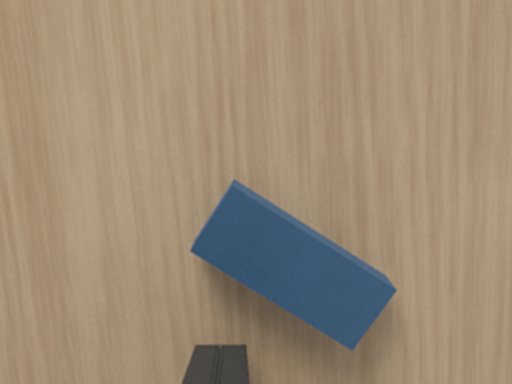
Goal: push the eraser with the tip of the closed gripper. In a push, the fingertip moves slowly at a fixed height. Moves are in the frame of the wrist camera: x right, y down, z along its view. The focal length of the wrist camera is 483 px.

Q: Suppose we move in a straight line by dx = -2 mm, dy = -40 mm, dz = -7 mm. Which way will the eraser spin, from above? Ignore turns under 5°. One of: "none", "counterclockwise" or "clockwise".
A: clockwise

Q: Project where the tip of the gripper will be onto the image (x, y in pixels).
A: [213, 228]

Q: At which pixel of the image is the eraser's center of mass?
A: [292, 263]
